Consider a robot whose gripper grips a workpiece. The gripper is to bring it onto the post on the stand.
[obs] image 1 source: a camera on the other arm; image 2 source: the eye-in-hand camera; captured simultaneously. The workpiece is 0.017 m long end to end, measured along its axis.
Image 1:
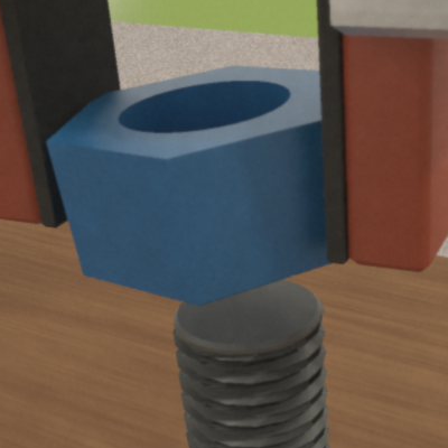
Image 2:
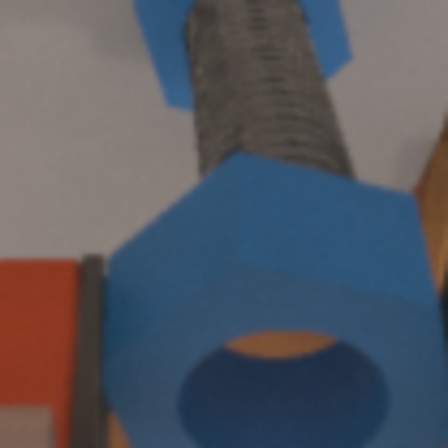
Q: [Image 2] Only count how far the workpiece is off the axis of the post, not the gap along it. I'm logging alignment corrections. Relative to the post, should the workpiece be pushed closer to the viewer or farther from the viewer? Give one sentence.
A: It should be pushed farther from the viewer.
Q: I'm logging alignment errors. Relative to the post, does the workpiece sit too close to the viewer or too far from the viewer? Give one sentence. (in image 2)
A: It sits too close to the viewer.
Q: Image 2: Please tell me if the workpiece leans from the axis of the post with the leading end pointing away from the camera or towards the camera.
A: towards
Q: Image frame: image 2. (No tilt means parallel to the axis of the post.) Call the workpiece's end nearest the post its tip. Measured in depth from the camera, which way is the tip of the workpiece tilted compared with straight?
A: Toward the camera
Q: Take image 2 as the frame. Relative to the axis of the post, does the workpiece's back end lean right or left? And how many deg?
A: left, 4°
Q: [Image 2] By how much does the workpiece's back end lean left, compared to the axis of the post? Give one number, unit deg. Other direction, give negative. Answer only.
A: 4
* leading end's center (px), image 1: (229, 234)
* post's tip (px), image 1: (247, 308)
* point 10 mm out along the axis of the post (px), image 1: (241, 237)
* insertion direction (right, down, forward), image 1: [0.03, 0.90, 0.43]
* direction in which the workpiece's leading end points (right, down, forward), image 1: [0.11, 0.89, 0.45]
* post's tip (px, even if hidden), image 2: (289, 246)
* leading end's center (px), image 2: (278, 290)
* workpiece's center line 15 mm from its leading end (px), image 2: (283, 392)
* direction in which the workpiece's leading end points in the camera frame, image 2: [0.08, -0.63, 0.77]
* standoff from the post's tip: 9.5 mm
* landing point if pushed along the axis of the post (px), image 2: (269, 237)
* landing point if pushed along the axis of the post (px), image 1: (235, 301)
